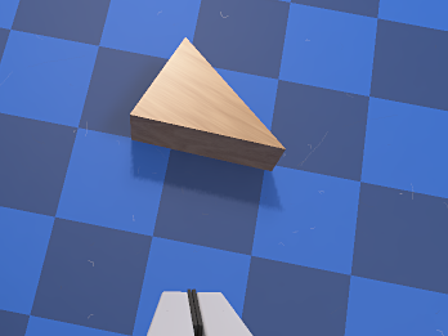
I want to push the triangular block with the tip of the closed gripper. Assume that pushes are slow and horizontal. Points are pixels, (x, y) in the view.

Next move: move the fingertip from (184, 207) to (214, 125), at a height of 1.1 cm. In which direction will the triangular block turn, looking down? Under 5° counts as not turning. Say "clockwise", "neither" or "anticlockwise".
anticlockwise

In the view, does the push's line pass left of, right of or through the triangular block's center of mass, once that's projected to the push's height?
Right of it

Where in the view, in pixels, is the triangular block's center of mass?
(197, 113)

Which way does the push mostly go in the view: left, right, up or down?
up
